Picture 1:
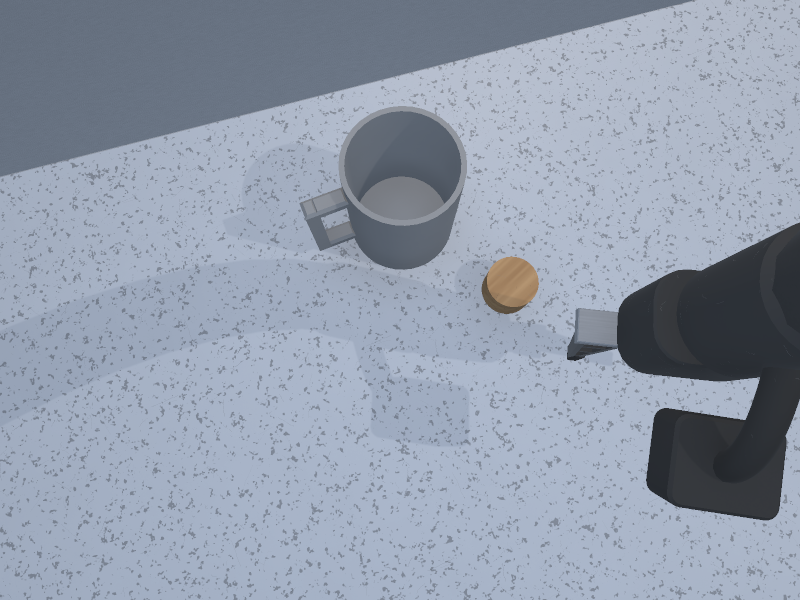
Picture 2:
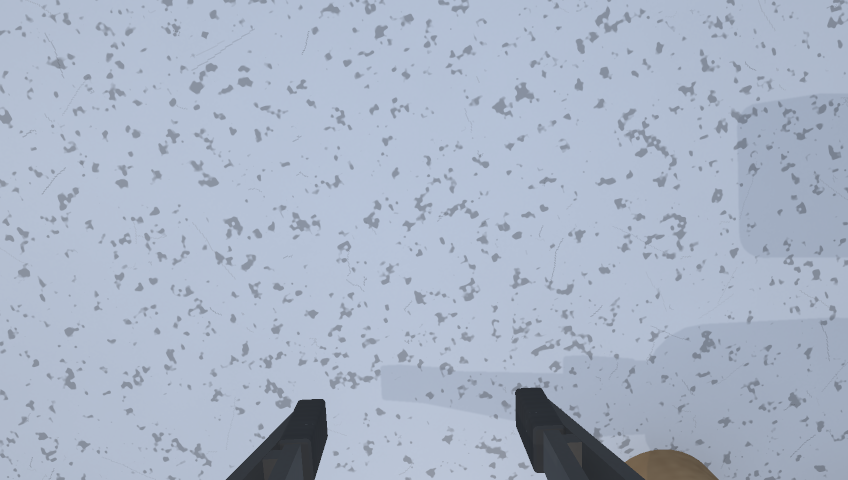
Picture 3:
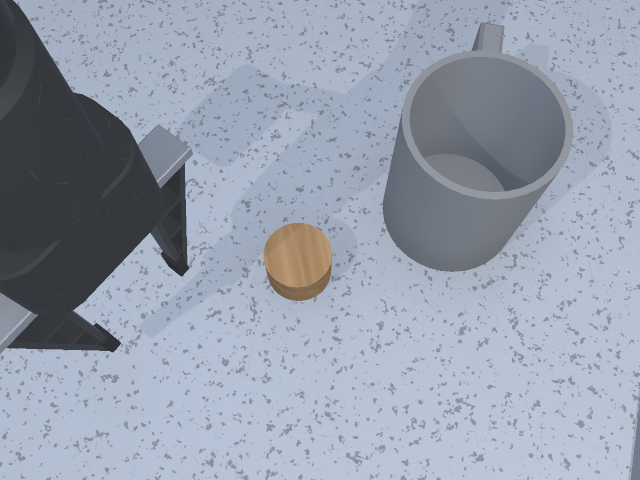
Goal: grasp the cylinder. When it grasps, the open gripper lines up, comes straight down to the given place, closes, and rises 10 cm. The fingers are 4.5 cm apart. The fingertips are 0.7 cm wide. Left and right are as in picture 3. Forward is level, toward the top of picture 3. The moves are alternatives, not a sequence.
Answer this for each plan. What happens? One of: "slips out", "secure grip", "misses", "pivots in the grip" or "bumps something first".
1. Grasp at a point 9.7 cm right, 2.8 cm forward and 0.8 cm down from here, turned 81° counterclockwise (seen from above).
bumps something first
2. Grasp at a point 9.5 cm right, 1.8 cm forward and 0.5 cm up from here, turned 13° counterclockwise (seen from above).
misses
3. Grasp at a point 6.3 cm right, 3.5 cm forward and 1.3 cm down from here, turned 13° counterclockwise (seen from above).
slips out
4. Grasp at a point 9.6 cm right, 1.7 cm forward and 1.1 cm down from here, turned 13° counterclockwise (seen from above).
slips out
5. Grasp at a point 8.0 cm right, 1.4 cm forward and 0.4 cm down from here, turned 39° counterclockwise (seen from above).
bumps something first
